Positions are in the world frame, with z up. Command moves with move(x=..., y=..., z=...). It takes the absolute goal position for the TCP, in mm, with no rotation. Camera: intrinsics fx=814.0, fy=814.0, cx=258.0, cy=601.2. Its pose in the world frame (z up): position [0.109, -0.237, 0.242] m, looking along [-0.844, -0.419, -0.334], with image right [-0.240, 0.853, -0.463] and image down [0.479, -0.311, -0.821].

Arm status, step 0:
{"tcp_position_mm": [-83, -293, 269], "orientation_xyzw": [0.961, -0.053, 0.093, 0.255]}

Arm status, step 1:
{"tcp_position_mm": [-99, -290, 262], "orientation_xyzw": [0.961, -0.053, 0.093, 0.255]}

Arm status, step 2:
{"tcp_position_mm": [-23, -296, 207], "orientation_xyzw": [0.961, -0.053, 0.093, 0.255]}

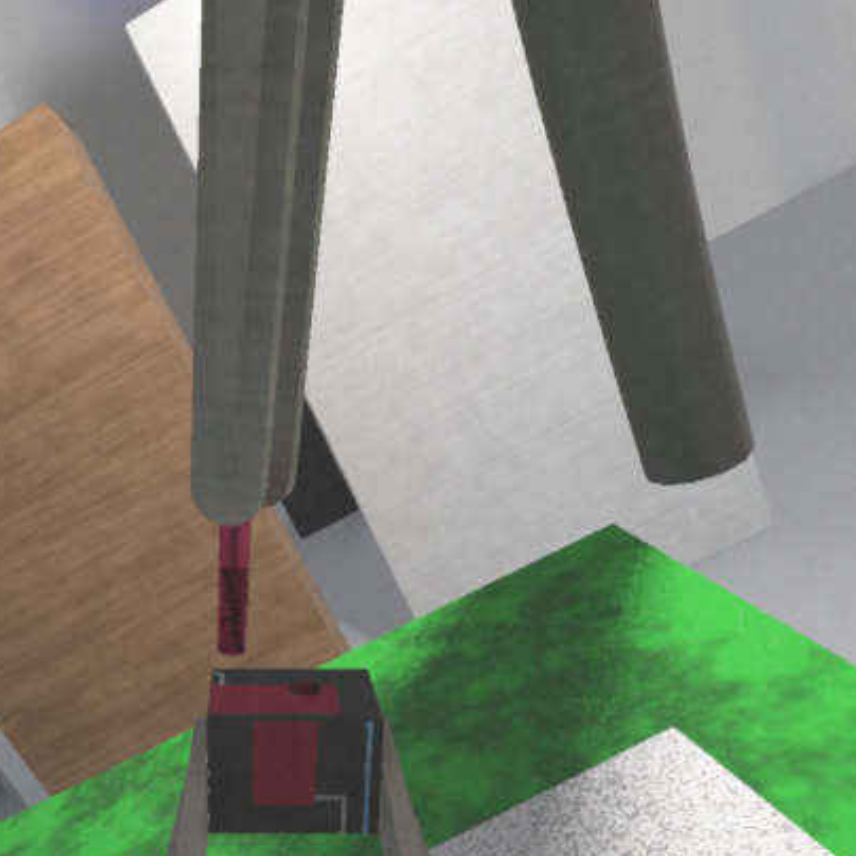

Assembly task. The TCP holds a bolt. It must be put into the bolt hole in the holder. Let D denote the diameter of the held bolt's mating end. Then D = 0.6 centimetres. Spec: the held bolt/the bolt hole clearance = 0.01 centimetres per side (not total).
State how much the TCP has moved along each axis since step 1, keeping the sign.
[76, -6, -55]

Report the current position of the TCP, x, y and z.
[-23, -296, 207]

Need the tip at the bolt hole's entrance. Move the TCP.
move(x=-20, y=-285, z=196)

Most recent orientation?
[0.961, -0.053, 0.093, 0.255]
